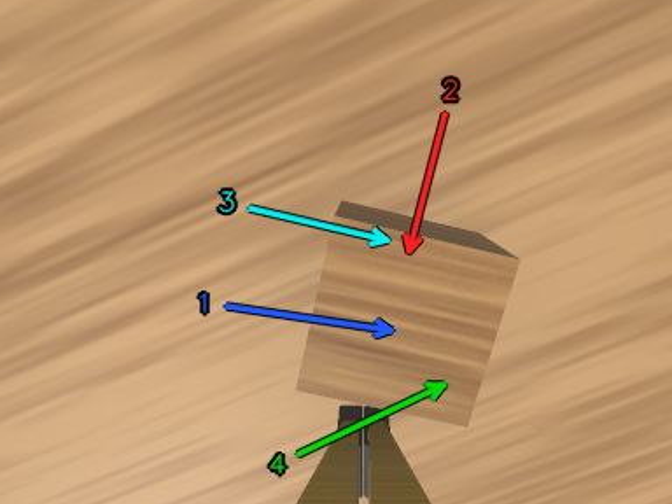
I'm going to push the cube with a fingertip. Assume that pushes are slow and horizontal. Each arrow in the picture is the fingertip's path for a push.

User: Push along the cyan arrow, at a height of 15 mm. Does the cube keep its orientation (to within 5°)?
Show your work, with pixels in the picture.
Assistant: The push goes from (250, 208) to (386, 240).
In the picture, it goes mostly right.
The center of mass is at (398, 302).
The push's line passes above the center of mass.
Pushing right, above the center of mass, turns it clockwise.
Answer: No
